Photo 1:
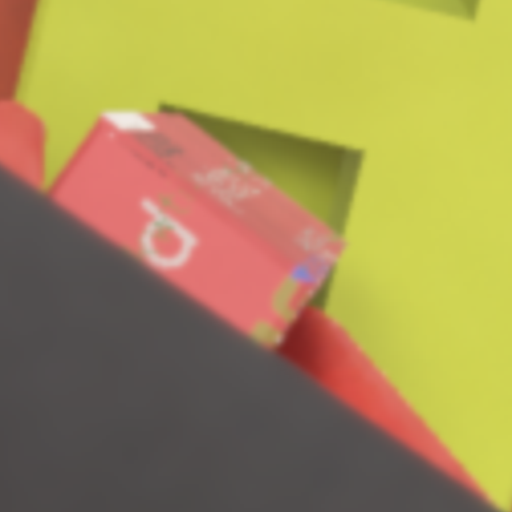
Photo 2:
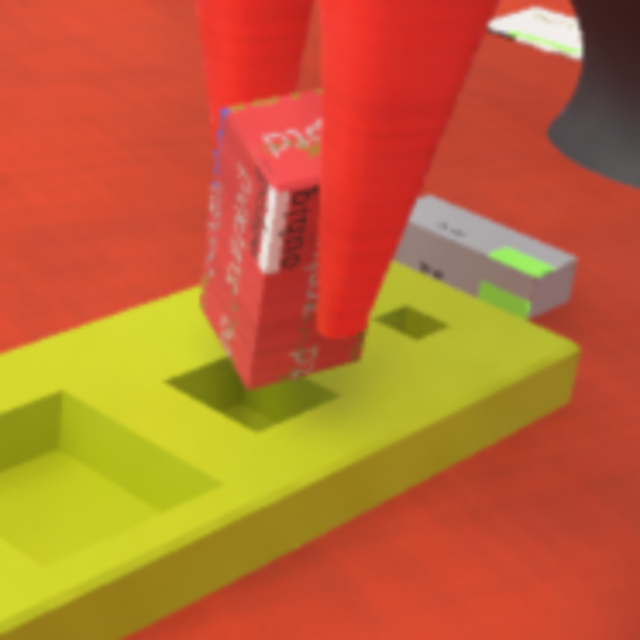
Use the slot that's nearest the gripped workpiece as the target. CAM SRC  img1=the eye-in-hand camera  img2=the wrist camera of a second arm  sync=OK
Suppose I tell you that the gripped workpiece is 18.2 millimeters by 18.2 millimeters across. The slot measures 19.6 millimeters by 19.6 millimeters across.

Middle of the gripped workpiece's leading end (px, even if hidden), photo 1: (203, 263)
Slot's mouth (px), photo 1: (237, 226)
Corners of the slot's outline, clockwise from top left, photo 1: (159, 102), (365, 150), (315, 349), (110, 301)
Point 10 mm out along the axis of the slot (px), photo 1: (242, 268)
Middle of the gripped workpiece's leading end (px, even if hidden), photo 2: (278, 336)
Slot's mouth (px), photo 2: (252, 388)
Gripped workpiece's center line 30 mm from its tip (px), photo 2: (302, 185)
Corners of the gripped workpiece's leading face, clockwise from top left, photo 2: (205, 311), (304, 287), (352, 362), (250, 389)
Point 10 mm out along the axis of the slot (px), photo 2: (260, 330)
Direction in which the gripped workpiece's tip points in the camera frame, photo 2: [-0.07, 0.67, 0.74]
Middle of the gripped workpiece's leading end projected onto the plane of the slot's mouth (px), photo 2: (269, 397)
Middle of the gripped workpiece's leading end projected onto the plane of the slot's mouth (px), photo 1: (200, 219)

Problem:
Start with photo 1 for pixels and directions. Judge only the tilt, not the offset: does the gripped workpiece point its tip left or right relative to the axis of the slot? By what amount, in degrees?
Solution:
Right, 7°

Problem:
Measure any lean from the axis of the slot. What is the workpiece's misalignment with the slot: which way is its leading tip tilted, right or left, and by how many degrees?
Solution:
Right, 7 degrees

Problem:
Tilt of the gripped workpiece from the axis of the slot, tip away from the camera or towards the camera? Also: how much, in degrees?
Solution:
Away, 18°

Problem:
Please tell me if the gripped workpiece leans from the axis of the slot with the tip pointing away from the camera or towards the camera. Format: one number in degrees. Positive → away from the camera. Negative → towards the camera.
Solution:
18

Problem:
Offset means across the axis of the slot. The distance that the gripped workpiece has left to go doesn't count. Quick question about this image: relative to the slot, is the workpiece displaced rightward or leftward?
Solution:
It's displaced leftward.

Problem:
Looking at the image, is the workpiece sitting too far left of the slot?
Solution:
Yes

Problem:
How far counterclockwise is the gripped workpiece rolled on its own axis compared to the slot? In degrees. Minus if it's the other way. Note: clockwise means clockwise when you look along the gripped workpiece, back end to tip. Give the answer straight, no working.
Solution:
-22

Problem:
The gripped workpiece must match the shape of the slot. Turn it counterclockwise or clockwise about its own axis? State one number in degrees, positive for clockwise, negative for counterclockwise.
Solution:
-22

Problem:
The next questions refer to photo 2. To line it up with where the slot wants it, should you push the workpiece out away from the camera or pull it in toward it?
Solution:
Push out

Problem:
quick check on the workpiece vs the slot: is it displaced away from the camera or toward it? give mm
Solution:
toward the camera, 2.0 mm
